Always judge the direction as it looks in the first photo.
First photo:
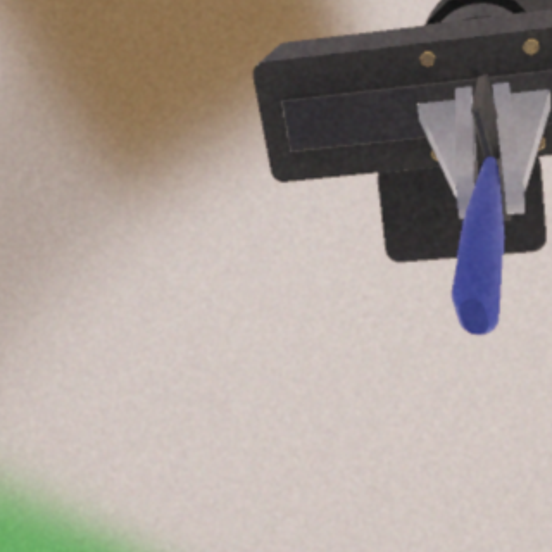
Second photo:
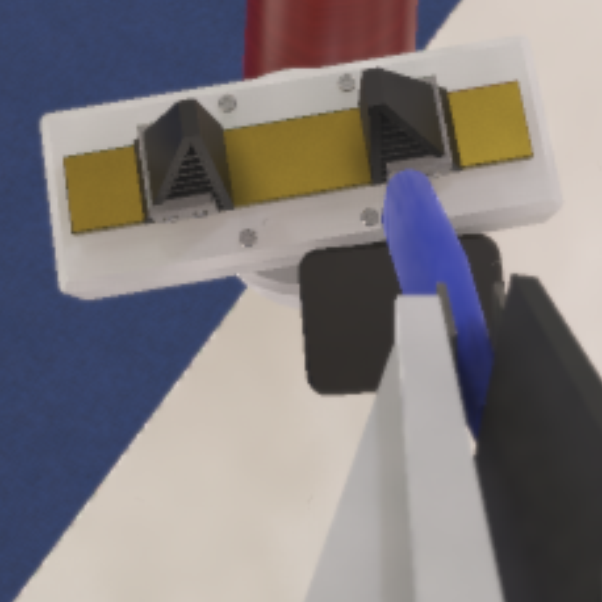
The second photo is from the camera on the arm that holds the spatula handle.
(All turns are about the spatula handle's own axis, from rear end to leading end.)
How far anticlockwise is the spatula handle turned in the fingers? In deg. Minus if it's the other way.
9.7
